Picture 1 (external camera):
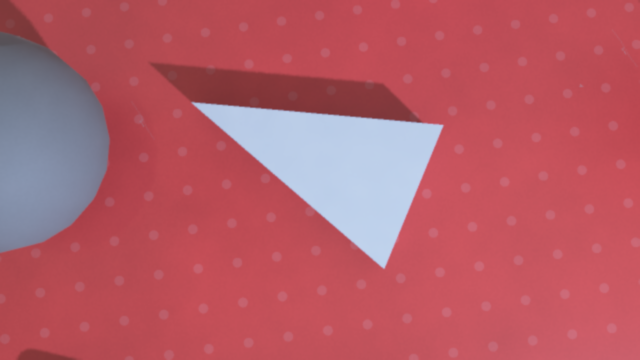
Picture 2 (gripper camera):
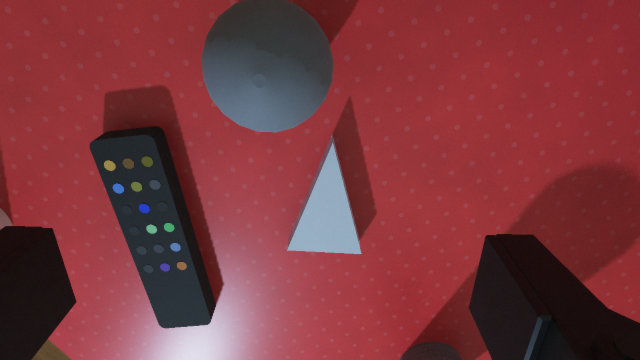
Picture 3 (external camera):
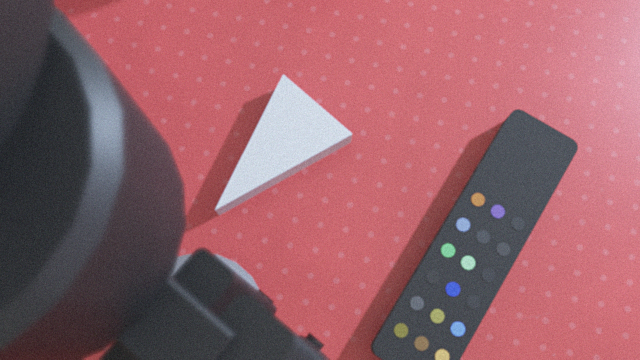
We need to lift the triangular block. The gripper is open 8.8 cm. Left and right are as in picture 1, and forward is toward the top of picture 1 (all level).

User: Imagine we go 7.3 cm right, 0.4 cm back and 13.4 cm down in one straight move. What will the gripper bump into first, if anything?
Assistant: Nothing
